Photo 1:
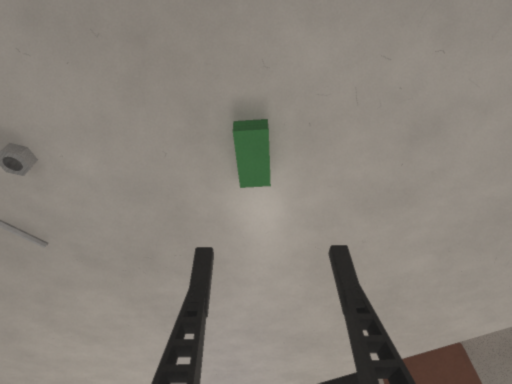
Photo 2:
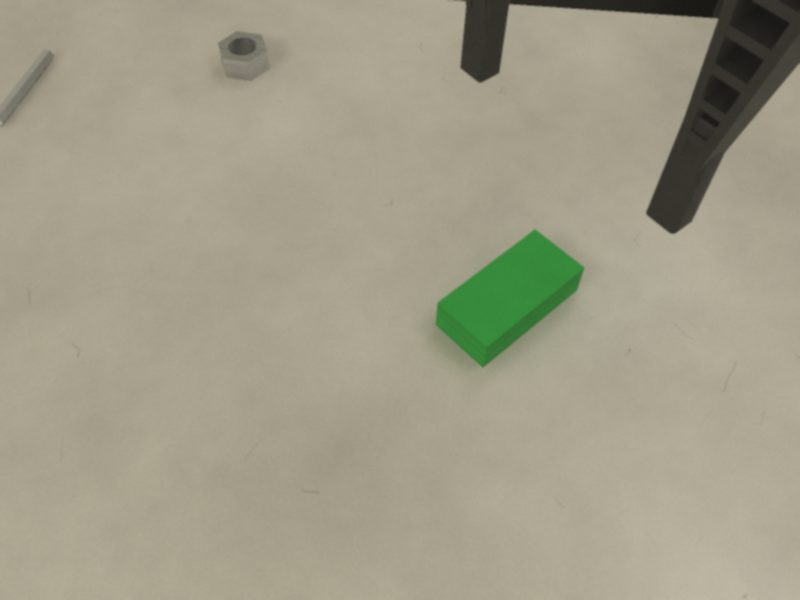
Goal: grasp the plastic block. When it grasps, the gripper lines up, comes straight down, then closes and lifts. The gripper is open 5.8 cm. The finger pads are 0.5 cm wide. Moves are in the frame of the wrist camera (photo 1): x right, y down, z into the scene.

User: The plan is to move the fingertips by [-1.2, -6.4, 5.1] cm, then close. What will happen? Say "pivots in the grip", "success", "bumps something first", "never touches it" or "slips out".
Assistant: success
